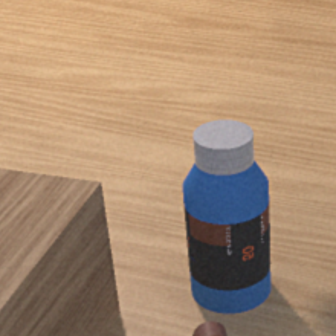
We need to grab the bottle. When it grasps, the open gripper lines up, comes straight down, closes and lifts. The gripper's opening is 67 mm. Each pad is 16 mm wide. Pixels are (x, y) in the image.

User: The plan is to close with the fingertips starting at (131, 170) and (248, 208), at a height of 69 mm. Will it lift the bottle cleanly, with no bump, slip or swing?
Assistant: No
